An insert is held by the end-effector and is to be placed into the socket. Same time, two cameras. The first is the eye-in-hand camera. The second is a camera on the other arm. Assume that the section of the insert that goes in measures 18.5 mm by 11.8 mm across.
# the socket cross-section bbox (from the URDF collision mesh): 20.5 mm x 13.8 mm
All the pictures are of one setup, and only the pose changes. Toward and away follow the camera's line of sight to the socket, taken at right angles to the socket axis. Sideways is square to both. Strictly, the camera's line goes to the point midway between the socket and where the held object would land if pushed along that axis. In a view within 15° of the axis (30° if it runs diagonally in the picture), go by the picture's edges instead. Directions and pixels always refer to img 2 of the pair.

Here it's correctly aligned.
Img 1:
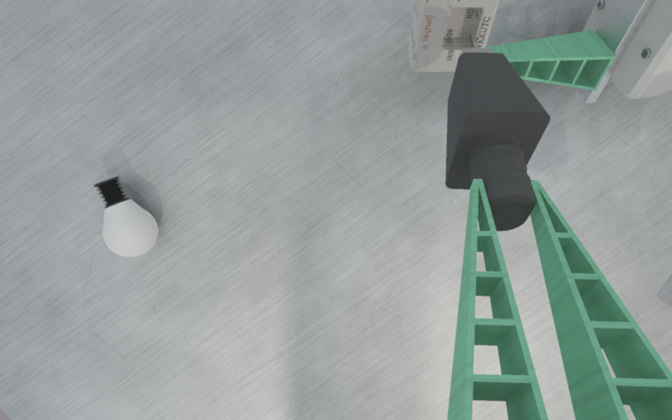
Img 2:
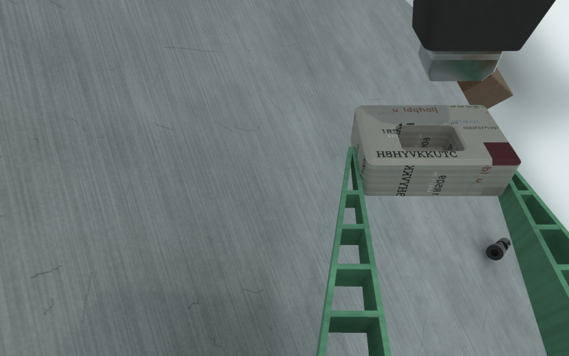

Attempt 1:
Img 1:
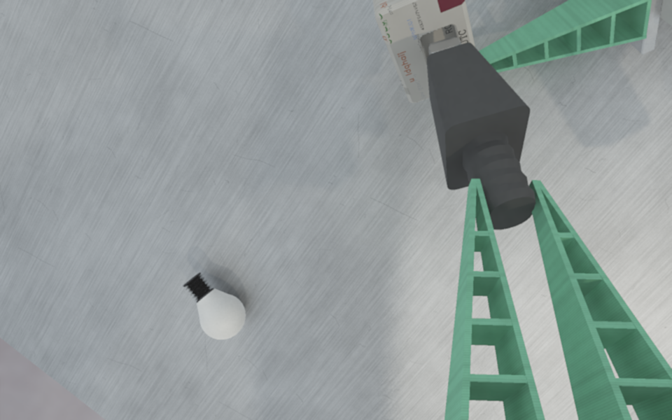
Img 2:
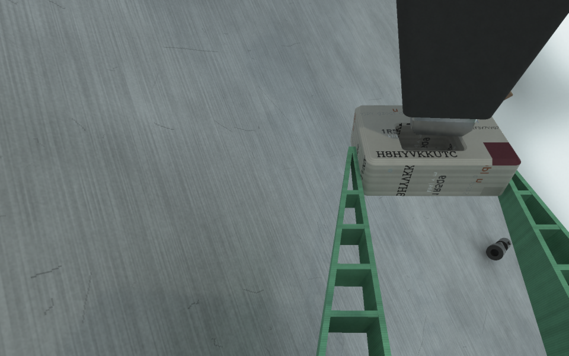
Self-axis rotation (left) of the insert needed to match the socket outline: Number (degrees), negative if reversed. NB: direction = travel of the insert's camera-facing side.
-10
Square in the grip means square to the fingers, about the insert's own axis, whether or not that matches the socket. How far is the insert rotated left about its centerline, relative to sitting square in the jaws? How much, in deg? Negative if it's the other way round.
-13
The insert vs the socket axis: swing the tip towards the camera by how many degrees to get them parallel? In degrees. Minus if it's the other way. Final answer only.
8
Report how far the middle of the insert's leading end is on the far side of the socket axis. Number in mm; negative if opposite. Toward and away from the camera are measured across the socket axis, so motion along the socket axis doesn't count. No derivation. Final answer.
1.2

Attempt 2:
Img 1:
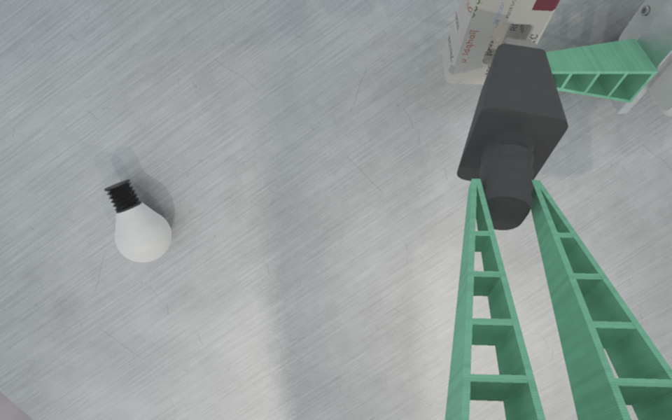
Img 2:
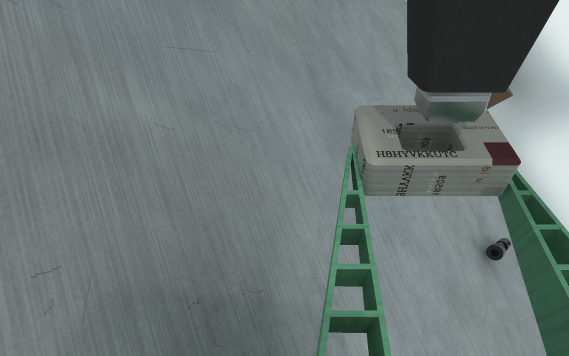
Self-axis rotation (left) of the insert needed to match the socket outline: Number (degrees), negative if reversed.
2
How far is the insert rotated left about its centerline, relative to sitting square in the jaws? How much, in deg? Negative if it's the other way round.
0
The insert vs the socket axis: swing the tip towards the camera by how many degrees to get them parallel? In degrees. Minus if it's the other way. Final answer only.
-11

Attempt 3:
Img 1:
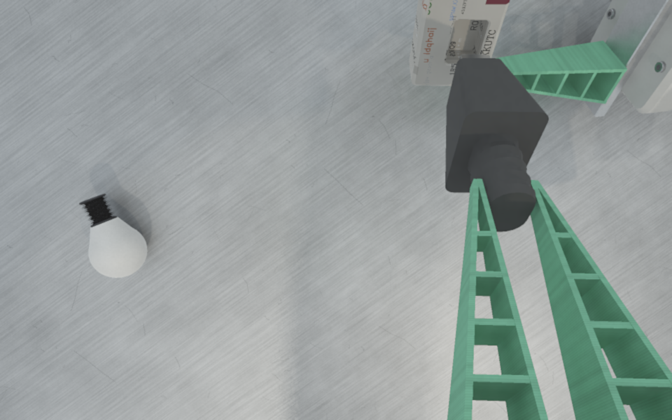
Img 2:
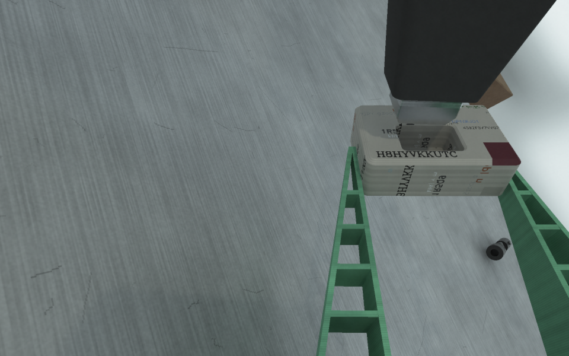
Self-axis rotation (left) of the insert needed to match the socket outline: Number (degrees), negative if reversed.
0
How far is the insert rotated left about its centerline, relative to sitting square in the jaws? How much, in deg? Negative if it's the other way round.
0
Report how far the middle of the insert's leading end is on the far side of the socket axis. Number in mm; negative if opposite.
-3.5

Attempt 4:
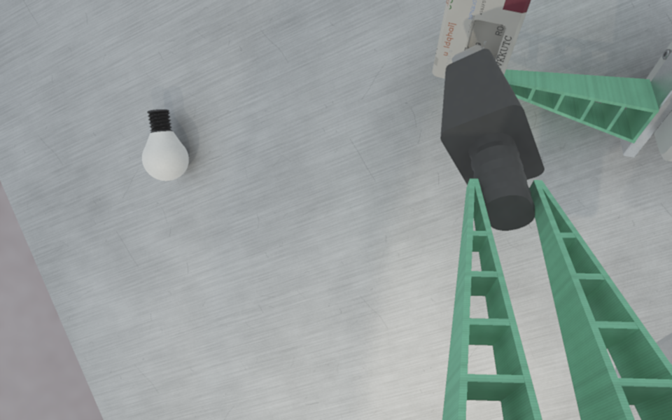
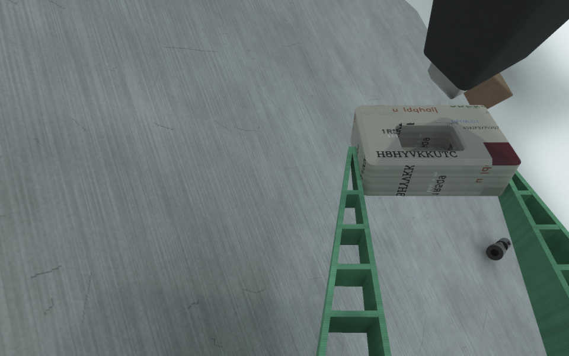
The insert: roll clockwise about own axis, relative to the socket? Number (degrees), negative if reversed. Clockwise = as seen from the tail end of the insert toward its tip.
-31
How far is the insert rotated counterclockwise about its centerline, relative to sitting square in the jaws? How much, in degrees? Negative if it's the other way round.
31
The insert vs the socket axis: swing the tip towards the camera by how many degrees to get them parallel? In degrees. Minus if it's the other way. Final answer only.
19
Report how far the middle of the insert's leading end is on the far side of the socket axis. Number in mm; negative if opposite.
3.1

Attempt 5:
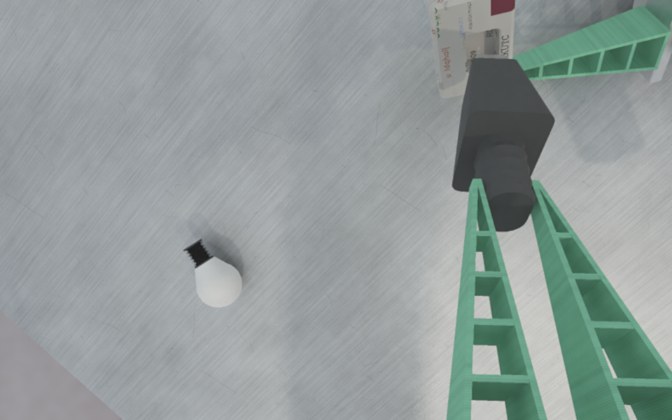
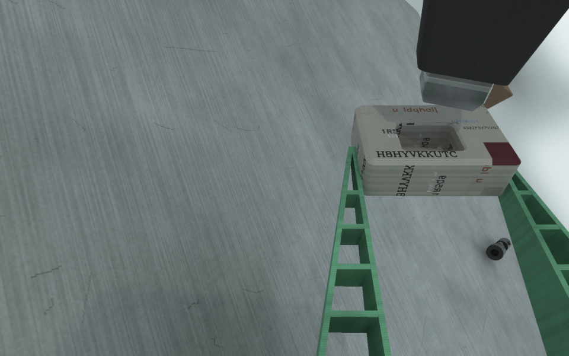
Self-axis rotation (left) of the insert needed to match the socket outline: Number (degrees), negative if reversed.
-13
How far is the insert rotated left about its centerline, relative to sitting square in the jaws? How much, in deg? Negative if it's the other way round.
-2
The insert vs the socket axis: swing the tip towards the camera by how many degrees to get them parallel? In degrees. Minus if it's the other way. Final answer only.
-7
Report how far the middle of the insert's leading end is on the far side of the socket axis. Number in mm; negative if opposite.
1.6
